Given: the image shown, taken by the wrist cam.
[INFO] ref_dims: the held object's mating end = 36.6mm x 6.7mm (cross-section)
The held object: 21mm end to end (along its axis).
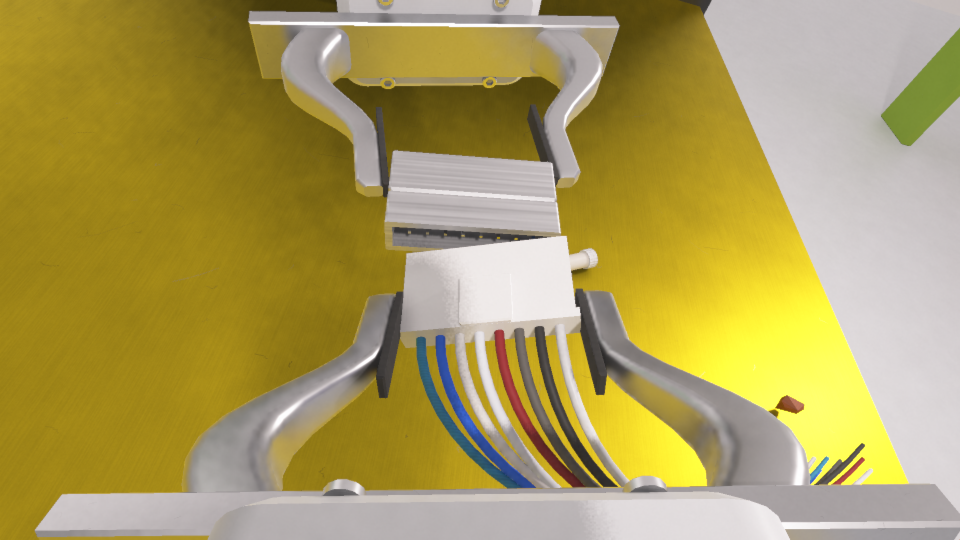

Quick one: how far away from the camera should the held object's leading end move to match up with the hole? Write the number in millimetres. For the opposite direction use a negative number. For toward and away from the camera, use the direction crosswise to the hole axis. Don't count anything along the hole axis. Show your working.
Leading end at x=487, y=252, hole at x=472, y=241
Gap along the axis ≈ 3.0 mm
Pushed straight in, it lands at x=487, y=242
Its miss has a component of 1.0 px further from the camera
Scale that way ≈ 2.63 px/mm
Offset = 1.0 / 2.63 = 0.4 mm
Answer: -0.4
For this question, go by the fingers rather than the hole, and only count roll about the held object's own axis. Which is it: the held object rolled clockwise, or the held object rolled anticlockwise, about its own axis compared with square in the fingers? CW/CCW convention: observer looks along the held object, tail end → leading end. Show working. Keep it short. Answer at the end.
Across its leading end, its midline runs from x=410, y=260 to x=566, y=243
Square in the fingers, that would run from x=408, y=254 to x=566, y=250
So it's rolled about 8° anticlockwise
Answer: anticlockwise
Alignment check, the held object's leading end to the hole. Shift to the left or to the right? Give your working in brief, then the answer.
Leading end at x=487, y=252, hole at x=472, y=241
Gap along the axis ≈ 3.0 mm
Pushed straight in, it lands at x=487, y=242
Its miss has a component of 15.0 px to the right
Scale that way ≈ 4.27 px/mm
Offset = 15.0 / 4.27 = 3.5 mm
Answer: left
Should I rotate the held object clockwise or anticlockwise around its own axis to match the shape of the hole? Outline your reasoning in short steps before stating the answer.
Across its leading end, its midline runs from x=410, y=260 to x=566, y=243
Matched to the hole, that would run from x=407, y=247 to x=564, y=257
So it's rolled about 16° anticlockwise
Answer: clockwise
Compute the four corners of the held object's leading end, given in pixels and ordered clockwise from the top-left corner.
x=406, y=252, x=566, y=234, x=567, y=252, x=414, y=268
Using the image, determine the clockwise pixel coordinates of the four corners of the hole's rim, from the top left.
x=392, y=226, x=552, y=236, x=546, y=254, x=392, y=245
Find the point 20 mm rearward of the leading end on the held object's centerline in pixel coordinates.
x=489, y=328
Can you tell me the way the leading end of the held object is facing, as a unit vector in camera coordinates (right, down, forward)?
[-0.01, -0.82, 0.57]
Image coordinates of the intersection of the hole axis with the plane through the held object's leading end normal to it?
x=472, y=251
